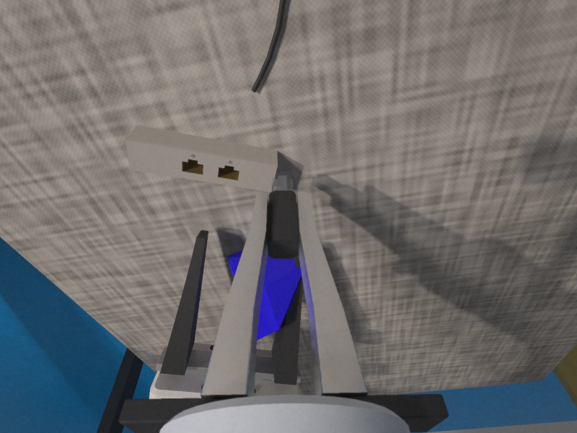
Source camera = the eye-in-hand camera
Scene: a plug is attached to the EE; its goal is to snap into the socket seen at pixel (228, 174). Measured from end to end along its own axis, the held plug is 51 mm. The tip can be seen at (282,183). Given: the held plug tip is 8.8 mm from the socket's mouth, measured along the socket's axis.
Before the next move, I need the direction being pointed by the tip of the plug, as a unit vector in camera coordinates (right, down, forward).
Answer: [-0.02, -0.67, 0.74]
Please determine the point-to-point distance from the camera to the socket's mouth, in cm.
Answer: 19.1 cm
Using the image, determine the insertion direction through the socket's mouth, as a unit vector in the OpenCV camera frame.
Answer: [-0.03, -0.66, 0.75]
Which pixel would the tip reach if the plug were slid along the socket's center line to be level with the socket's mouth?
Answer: (282,174)
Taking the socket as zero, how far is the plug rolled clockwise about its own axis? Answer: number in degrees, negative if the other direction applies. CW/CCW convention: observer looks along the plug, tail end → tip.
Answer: -13
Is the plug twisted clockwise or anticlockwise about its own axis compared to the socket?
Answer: anticlockwise
